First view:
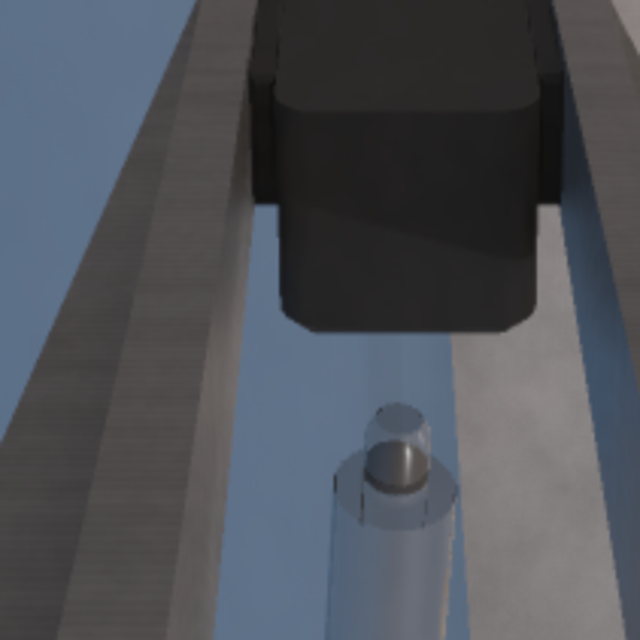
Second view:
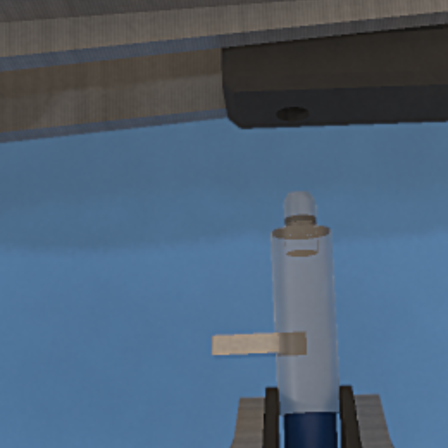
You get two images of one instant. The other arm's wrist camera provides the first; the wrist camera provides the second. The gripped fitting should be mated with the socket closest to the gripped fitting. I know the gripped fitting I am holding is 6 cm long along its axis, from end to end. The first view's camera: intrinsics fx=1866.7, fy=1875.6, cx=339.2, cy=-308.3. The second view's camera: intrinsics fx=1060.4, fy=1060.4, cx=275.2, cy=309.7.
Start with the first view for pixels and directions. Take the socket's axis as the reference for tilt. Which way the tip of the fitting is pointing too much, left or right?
It points too much to the right.
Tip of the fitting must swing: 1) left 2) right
1
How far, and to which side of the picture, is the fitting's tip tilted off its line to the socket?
4° to the right
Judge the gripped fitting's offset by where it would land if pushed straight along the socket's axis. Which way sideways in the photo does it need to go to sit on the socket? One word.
left
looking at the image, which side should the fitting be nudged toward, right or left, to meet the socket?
left
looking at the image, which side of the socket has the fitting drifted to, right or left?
right
